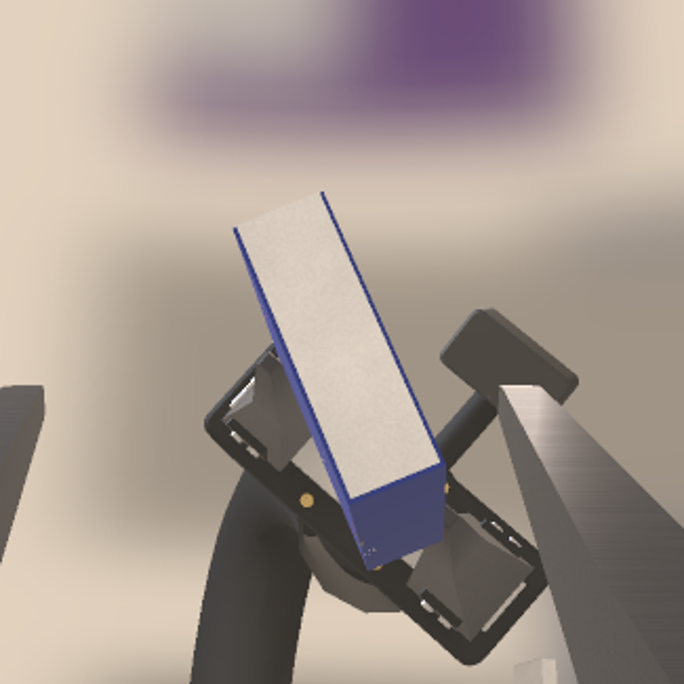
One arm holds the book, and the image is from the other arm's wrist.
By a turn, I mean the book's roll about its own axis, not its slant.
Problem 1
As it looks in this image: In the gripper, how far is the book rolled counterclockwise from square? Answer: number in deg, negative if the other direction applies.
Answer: -26
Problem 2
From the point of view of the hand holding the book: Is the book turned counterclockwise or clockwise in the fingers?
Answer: Counterclockwise
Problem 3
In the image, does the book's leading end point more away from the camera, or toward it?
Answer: Toward
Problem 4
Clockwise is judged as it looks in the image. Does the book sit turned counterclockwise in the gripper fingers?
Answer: No
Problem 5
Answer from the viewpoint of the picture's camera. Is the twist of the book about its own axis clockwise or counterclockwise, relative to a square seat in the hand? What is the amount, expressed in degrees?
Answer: 26° clockwise
